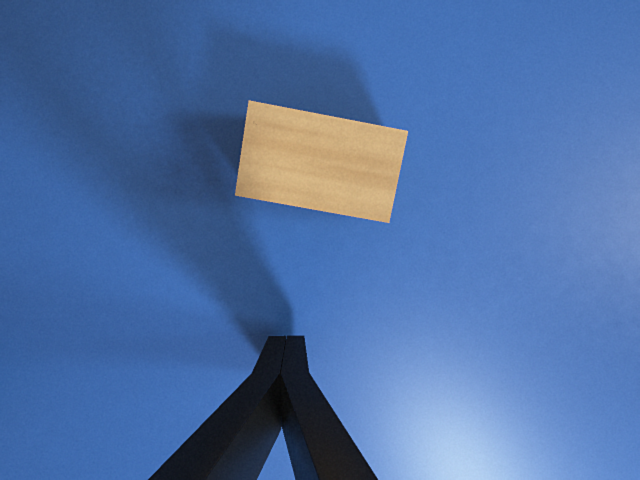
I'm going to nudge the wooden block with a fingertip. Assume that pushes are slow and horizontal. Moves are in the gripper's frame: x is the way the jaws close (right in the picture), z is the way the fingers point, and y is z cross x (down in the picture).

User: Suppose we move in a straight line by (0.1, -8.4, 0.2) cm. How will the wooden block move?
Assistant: It slides, and turns clockwise by about 50° (seen from above).
